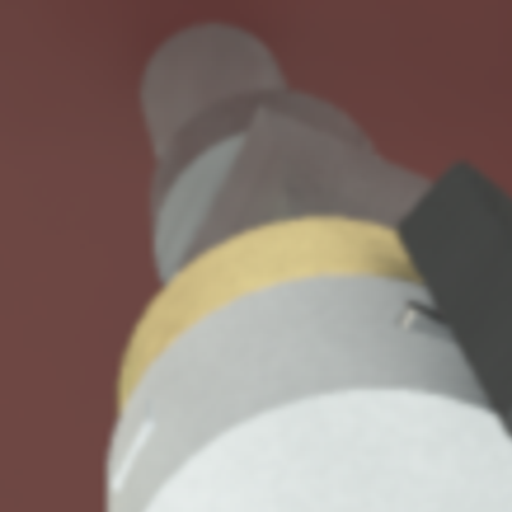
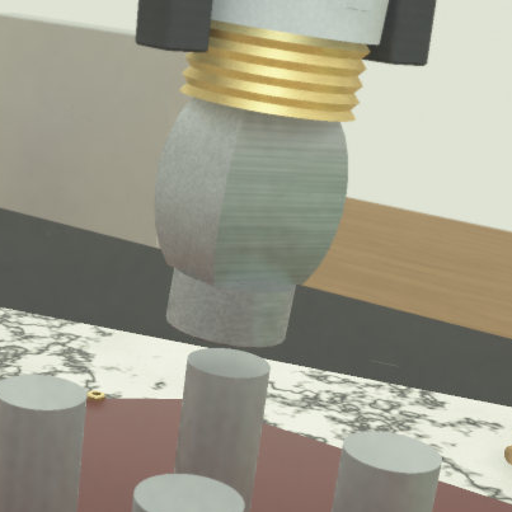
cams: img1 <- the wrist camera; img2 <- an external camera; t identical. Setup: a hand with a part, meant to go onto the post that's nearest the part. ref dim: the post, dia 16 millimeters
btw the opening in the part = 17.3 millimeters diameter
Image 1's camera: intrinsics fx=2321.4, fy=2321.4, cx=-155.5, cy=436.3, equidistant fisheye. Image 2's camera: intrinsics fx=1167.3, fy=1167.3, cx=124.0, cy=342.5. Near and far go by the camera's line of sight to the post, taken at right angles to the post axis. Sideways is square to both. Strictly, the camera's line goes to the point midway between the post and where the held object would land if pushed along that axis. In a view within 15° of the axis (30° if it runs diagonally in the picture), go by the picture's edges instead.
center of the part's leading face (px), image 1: [268, 199]
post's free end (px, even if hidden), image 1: [251, 195]
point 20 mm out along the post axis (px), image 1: [278, 267]
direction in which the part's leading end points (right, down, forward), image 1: [0.07, -0.47, 0.88]
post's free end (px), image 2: [228, 362]
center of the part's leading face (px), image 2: [225, 327]
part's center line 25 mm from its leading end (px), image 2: [249, 198]
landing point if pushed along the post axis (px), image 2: [220, 364]
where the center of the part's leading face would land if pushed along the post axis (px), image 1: [258, 174]
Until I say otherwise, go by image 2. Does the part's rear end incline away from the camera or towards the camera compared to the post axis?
away
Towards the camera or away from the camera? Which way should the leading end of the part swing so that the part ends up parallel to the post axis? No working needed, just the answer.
away
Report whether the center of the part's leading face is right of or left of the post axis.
left
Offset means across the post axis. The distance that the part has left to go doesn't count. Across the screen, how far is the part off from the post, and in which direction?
2 mm to the left
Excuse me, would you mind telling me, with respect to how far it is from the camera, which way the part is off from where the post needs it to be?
Too near the camera
